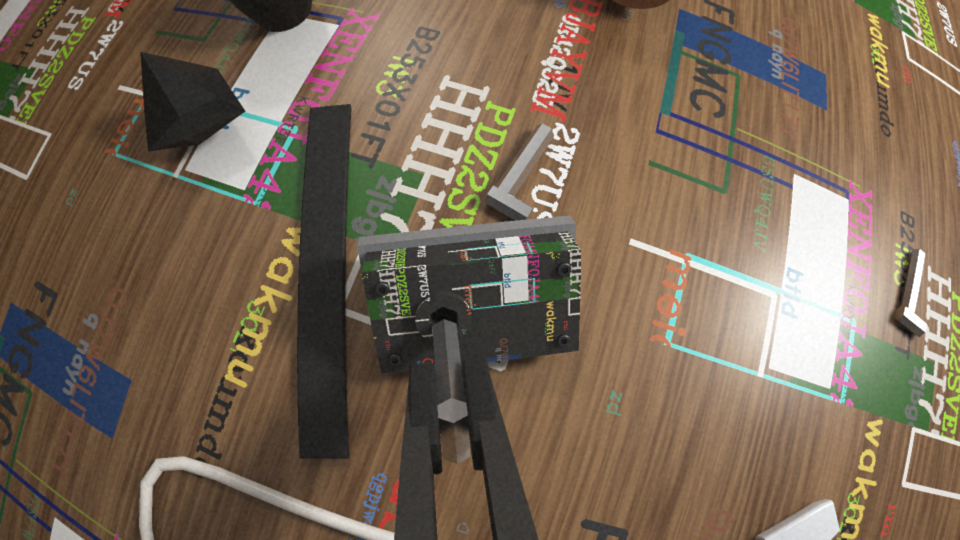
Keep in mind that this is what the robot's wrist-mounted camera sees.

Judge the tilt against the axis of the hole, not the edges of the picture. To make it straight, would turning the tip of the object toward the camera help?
No
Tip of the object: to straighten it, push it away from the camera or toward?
Away
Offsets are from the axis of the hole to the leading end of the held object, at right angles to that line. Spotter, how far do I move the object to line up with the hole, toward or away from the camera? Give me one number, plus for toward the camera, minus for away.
+3 mm
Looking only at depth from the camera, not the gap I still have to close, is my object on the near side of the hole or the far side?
It's on the far side.
